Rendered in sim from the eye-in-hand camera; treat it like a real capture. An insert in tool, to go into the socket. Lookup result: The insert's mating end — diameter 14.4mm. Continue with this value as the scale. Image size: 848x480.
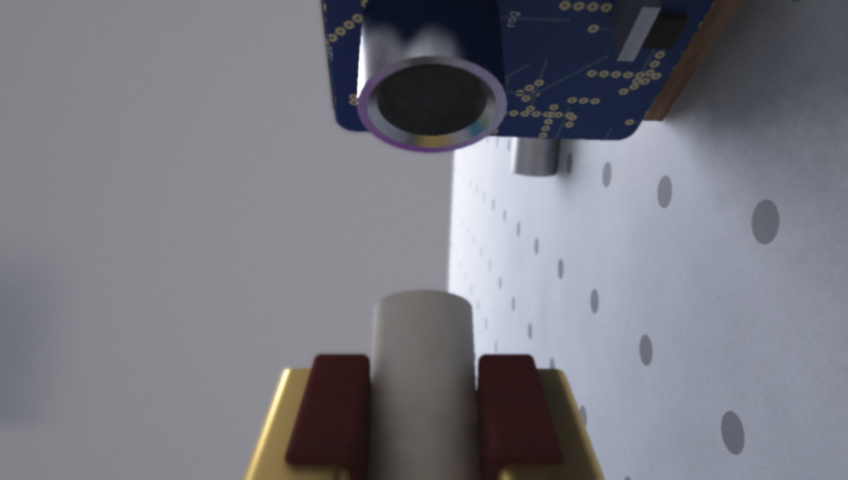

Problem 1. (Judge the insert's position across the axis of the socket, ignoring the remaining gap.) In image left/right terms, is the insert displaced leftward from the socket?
Yes

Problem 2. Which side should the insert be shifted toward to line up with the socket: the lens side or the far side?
the lens side

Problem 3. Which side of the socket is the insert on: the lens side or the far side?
the far side

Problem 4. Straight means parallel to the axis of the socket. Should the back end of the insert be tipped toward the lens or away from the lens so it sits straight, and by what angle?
Away from the lens, 3°

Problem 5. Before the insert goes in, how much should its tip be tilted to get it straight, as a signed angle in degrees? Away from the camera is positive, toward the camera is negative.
-3°

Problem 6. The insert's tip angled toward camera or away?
away
